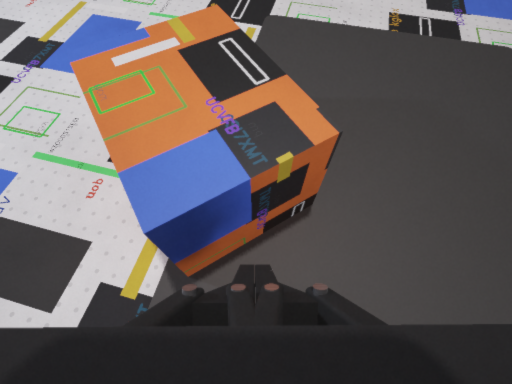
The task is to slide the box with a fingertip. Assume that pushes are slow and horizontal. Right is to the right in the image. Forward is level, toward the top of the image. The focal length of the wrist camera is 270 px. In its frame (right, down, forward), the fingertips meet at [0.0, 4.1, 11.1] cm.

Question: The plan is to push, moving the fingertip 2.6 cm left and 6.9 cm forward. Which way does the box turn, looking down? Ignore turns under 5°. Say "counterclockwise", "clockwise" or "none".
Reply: none

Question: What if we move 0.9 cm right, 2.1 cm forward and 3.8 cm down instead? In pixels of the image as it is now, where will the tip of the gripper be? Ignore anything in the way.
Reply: [271, 261]

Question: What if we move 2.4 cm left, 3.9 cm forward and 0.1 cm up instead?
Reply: [204, 204]
